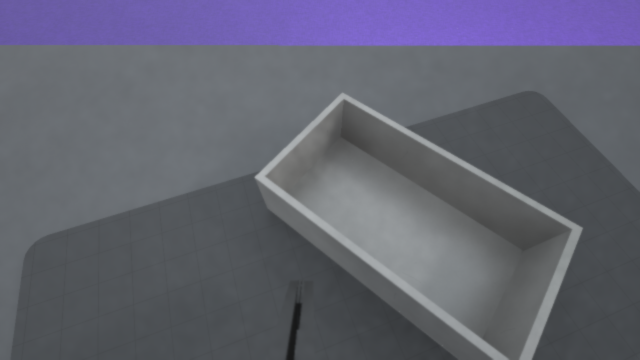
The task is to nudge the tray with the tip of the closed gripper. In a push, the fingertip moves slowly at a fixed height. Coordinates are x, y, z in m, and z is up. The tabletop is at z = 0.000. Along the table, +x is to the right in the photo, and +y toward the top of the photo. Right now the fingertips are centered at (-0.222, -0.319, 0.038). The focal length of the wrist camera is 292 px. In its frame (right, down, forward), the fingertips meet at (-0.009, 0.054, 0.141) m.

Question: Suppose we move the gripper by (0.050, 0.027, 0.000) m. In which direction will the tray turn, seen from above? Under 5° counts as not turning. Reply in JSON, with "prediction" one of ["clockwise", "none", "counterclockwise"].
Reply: {"prediction": "counterclockwise"}
